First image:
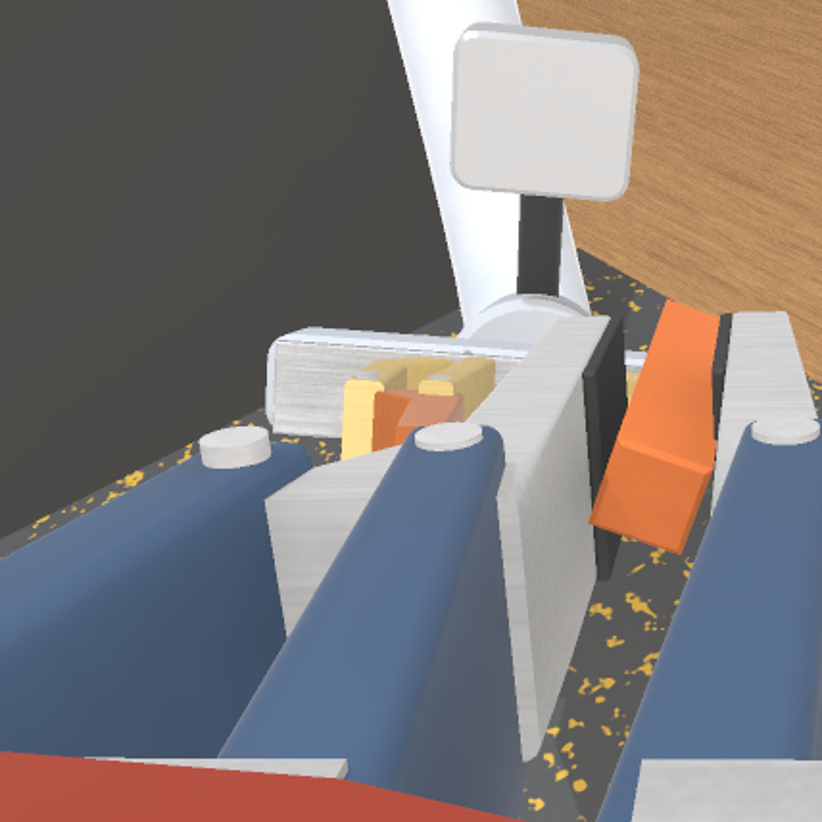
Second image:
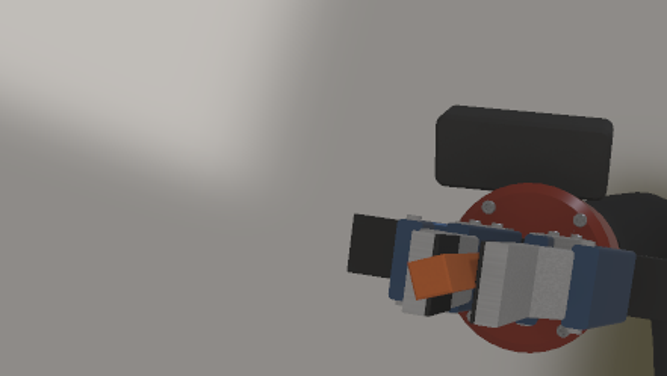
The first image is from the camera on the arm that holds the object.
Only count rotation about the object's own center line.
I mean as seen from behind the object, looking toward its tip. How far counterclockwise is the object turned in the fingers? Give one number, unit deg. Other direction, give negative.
-21

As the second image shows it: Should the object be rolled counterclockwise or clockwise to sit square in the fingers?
Clockwise

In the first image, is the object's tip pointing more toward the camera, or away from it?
Away
